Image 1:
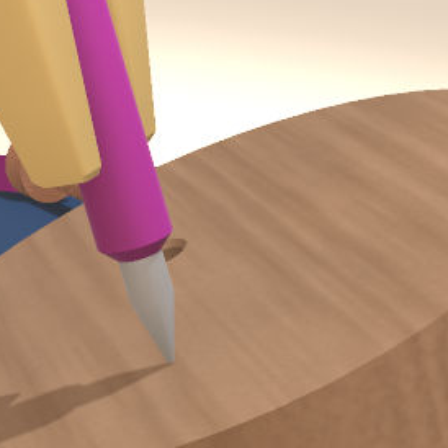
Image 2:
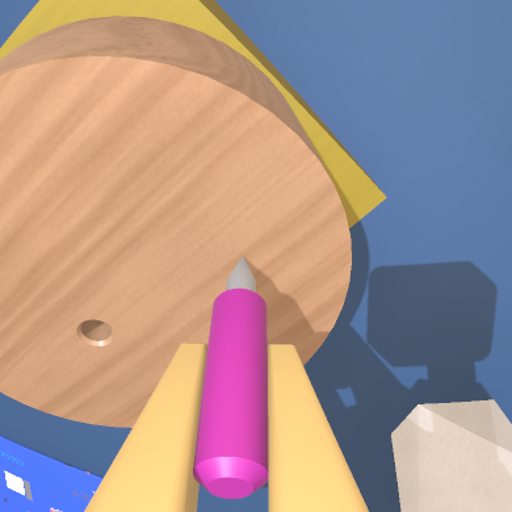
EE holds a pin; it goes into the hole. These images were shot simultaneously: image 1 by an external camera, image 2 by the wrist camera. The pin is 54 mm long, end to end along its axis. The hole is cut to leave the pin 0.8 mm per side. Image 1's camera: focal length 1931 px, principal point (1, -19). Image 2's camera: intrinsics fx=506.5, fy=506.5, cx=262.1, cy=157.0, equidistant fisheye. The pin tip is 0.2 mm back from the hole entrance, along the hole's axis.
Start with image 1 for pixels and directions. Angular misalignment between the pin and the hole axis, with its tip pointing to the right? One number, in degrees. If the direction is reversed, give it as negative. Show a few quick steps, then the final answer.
Tip at (170, 361)
30 mm back along its center line: (106, 140)
If it were straight, that would be at (76, 156)
The difference has a component of 33.6 px to the right
At about 7.91 px/mm, that's 33.6 / 7.91 = 4.2 mm
Its tail end leans asin(4.2 / 30) = 8° that way, so its tip points to the left
Answer: -8
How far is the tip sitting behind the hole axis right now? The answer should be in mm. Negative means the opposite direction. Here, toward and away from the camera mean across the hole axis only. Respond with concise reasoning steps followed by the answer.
Image 1: tip at (170, 361), hole at (158, 254)
Image 2: tip at (242, 258), hole at (95, 333)
Let g be the gap along the axis, d the offset away from image 1's camera, and s the offset to the right in image 1
s ≈ -4.6 mm
In image 1 it looks -13.1 mm out along the axis: 0.94 g + 0.33 d = -13.1
In image 2 it looks 28.0 mm across the axis (right is positive): -0.6 d - 0.8 s = 28.0
Solving: g = 0.3 mm, d = -40.5 mm
Answer: -40.5
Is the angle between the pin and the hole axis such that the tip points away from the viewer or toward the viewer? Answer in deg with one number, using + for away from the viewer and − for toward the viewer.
-5
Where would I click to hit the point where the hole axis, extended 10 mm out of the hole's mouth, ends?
(131, 195)
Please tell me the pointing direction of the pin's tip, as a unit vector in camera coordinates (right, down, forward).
[0.28, 0.95, 0.09]
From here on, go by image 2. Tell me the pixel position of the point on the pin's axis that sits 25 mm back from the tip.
(238, 340)
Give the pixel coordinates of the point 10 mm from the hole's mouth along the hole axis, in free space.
(91, 365)
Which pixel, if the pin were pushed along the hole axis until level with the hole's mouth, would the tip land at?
(242, 258)
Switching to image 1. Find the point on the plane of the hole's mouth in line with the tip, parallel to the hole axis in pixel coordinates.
(171, 363)
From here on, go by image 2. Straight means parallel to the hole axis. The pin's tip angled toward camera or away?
away
